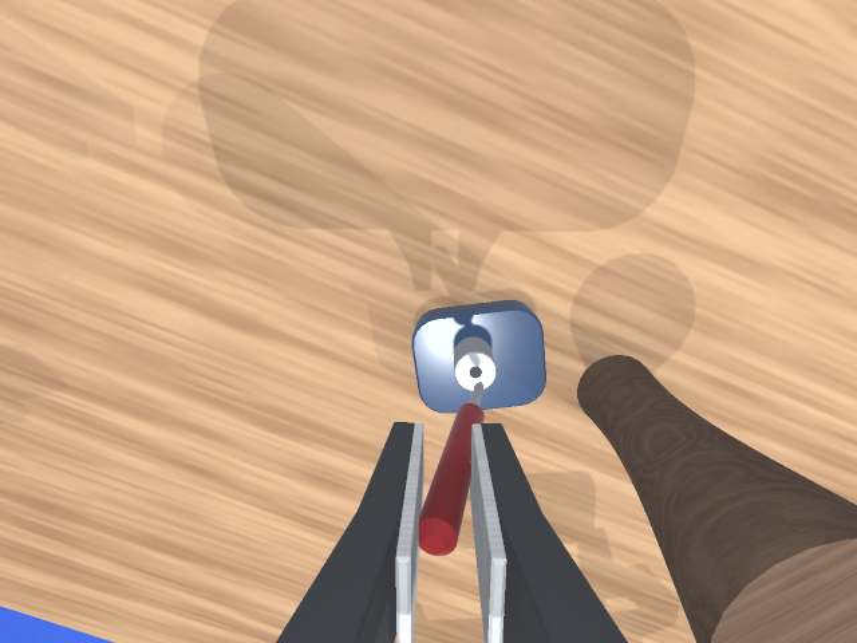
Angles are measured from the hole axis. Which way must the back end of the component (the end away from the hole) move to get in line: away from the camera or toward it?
Away from the camera

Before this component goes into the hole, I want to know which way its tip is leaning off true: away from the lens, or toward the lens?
Away from the lens

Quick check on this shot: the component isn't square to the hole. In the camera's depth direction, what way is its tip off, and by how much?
Away from the camera, 3°

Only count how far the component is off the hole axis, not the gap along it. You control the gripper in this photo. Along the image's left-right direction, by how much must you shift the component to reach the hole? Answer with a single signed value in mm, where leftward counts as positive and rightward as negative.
+1 mm

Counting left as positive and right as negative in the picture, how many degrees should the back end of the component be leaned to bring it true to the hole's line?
-10°

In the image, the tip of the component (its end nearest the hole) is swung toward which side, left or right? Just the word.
right

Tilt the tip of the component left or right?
Left
